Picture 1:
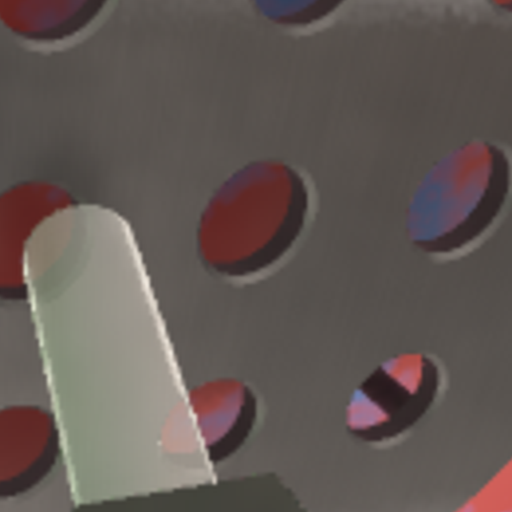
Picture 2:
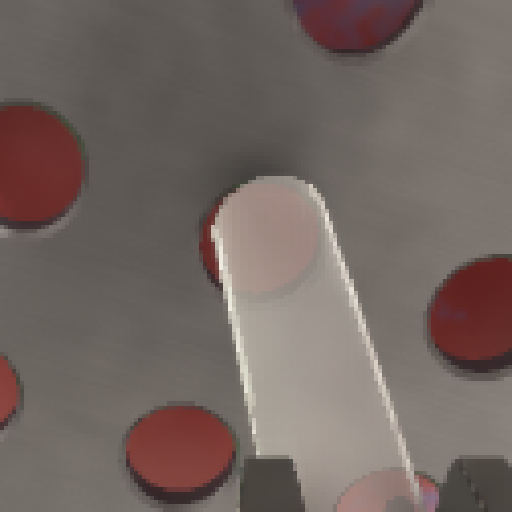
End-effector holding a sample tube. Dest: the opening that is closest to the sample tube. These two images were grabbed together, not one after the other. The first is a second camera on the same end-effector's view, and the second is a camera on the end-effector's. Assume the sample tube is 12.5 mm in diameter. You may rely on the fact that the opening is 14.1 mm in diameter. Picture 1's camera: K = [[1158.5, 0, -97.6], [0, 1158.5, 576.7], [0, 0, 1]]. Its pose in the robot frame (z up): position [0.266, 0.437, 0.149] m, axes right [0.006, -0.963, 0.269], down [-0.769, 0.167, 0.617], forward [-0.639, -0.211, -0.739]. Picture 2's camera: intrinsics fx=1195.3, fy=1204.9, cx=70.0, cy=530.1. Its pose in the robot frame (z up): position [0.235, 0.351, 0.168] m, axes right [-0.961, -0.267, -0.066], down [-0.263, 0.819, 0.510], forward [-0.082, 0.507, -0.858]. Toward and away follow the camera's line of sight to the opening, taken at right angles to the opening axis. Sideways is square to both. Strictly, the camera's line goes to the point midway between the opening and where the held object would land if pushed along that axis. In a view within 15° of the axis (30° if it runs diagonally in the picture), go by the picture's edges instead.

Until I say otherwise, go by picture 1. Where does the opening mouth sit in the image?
[31, 246]
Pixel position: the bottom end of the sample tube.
[77, 250]
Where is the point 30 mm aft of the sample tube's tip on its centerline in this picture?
[125, 427]
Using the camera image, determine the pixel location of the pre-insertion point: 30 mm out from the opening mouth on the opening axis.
[141, 374]
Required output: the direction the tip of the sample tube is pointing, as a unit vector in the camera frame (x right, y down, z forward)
[-0.05, -0.75, 0.66]
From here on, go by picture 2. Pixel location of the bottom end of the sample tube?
[269, 223]
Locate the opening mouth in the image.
[260, 247]
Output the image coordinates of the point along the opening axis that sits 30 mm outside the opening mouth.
[283, 345]
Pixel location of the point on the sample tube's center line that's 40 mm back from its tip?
[332, 464]
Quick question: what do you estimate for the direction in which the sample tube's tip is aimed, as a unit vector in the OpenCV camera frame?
[-0.02, -0.70, 0.71]
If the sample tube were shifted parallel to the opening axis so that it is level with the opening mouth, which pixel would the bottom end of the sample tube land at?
[266, 212]
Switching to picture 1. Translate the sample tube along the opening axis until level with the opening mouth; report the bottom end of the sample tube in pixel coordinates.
[63, 236]
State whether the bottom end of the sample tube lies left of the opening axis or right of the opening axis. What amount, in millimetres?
Right, 3.4 mm
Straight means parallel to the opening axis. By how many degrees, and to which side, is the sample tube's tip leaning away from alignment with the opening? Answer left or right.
15 degrees, right
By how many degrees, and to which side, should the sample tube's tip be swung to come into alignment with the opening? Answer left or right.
15 degrees, left
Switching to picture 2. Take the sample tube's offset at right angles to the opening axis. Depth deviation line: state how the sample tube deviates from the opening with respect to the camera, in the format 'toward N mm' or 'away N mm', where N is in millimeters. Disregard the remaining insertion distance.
toward 3.7 mm
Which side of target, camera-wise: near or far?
Near.
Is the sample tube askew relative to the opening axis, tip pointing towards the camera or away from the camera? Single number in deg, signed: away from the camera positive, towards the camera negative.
-15
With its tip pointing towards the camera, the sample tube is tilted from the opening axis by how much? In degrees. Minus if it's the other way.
15
